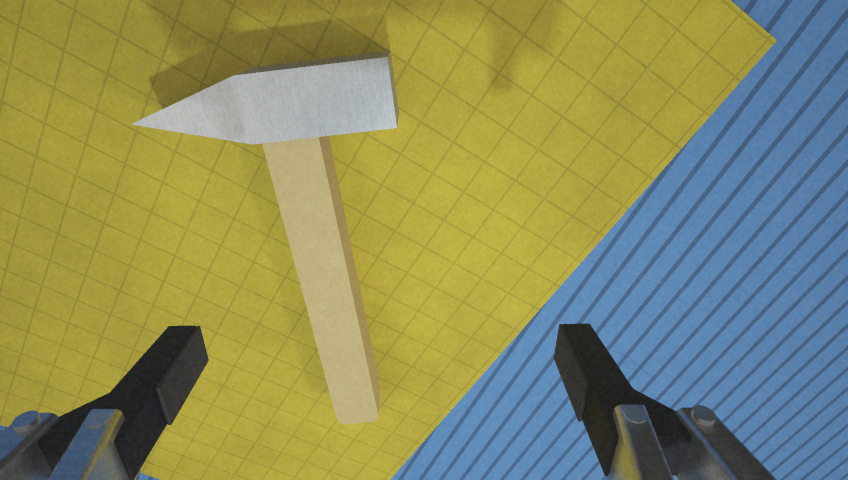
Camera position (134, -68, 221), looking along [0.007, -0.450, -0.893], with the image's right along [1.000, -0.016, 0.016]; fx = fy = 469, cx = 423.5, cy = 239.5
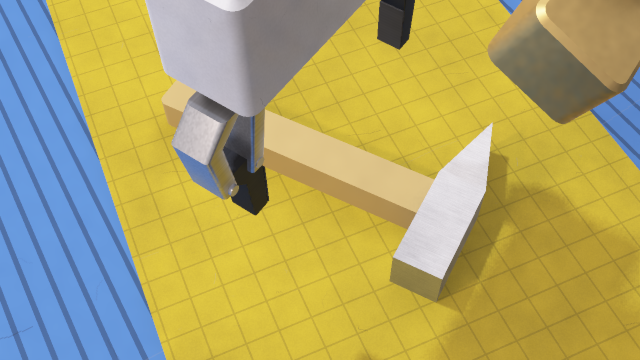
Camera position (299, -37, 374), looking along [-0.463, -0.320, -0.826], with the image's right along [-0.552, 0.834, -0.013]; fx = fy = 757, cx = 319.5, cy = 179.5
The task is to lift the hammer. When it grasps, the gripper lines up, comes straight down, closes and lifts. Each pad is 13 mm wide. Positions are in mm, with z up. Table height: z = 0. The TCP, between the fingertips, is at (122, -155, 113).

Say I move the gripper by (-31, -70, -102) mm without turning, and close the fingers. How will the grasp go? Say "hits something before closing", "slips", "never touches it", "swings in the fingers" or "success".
swings in the fingers

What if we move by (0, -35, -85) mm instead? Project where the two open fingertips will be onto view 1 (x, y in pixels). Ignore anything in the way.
(291, 286) and (501, 286)

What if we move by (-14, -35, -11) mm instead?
(200, 404) and (495, 401)
